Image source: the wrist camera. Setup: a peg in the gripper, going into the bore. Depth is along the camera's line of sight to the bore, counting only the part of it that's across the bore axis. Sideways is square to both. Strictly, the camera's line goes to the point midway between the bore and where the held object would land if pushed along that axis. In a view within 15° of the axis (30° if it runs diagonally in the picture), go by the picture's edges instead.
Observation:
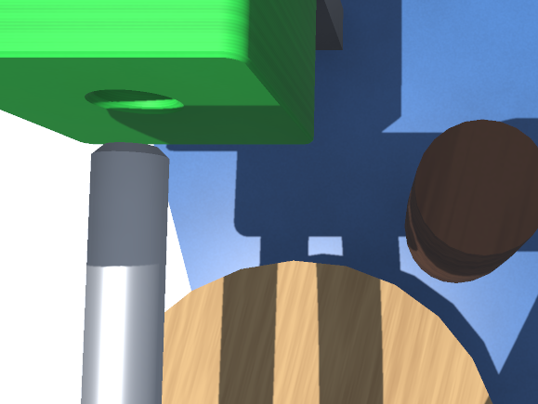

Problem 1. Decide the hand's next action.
It's lined up and straight, so guide it straight in.
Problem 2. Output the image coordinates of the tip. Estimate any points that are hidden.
[131, 146]
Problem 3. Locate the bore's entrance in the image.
[135, 102]
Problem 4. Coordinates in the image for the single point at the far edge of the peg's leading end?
[131, 150]
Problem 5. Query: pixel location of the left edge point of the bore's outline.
[92, 98]
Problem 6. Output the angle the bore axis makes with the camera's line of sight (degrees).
76
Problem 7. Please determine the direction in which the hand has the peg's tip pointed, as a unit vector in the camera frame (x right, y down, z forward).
[0.00, -1.00, 0.07]
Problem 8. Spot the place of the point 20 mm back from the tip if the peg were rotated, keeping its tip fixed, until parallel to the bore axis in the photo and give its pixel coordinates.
[126, 250]
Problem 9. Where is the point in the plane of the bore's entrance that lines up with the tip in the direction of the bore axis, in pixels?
[133, 102]
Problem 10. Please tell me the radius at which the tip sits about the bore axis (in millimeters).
0.4
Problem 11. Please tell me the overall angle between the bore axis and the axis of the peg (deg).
2
